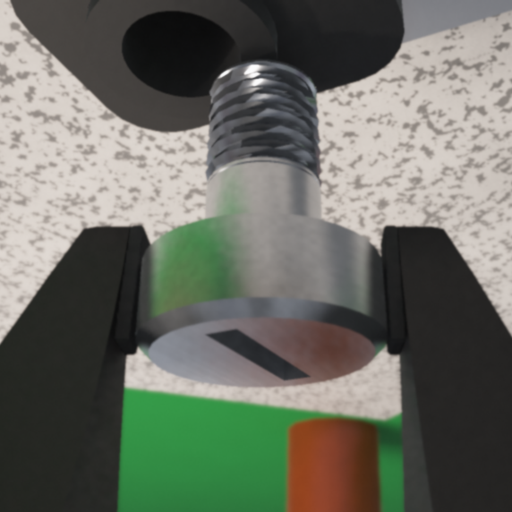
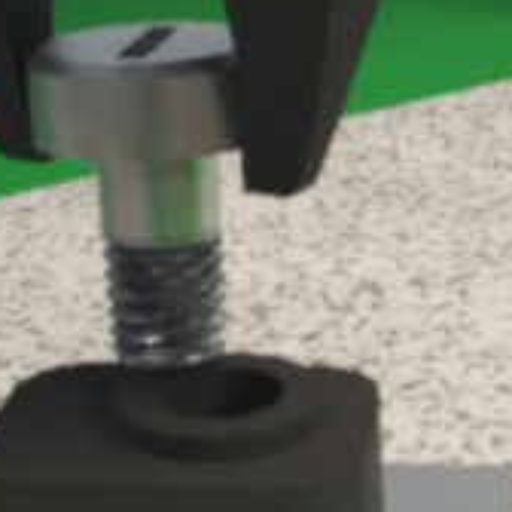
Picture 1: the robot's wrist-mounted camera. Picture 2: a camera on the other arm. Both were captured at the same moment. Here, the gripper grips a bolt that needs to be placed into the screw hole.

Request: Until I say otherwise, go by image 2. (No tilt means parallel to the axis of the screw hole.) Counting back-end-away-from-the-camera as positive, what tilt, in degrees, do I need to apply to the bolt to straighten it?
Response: -3 degrees
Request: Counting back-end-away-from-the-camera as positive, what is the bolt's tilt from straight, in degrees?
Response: 3 degrees
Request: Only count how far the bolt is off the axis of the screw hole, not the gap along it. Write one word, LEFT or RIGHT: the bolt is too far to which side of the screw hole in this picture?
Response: LEFT
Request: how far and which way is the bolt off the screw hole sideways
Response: 7.5 mm left
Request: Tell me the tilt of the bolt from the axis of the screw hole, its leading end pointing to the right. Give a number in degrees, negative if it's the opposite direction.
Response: 0
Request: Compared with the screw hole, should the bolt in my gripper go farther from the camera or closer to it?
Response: It should go closer to the camera.
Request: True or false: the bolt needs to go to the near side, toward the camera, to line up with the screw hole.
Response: True
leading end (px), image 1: (264, 93)
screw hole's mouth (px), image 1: (182, 57)
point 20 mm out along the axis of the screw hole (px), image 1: (171, 149)
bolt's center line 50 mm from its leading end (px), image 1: (263, 356)
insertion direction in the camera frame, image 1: [0.00, -0.88, 0.47]
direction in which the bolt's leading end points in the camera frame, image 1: [-0.02, -0.90, 0.43]
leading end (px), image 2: (170, 349)
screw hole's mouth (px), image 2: (219, 392)
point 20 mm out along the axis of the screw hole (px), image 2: (211, 272)
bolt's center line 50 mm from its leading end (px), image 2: (148, 42)
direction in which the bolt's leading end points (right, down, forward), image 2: [0.05, 0.93, 0.36]
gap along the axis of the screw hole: 2.2 mm
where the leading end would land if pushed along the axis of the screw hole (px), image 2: (170, 362)
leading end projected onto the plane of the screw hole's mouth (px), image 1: (264, 84)
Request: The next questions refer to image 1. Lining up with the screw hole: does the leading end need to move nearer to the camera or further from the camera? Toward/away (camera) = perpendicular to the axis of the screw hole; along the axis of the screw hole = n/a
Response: nearer
